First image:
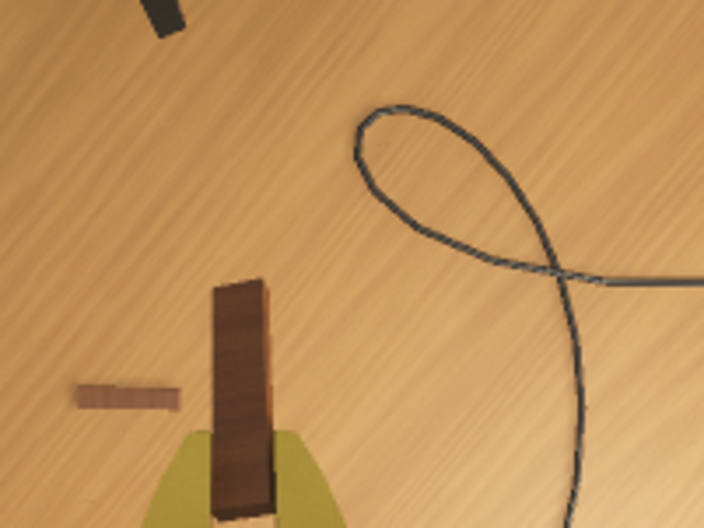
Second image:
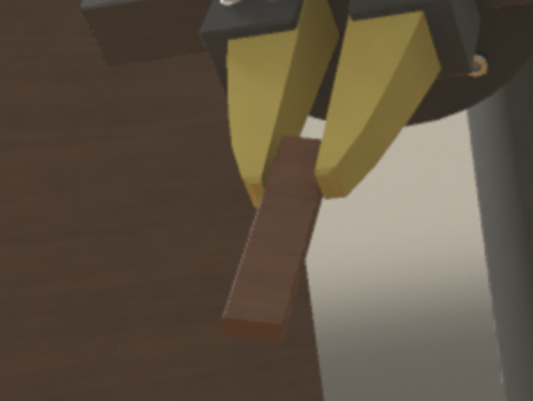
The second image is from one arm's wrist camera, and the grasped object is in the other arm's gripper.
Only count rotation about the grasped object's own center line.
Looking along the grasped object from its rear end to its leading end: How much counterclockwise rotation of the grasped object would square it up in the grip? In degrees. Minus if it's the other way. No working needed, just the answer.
-16

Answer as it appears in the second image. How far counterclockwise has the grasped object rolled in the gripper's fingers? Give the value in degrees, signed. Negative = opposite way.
-16

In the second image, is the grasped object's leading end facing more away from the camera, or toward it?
toward

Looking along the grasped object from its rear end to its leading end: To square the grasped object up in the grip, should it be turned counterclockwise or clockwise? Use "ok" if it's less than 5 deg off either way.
clockwise

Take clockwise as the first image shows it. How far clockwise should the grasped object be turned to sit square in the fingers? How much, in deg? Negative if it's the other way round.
16
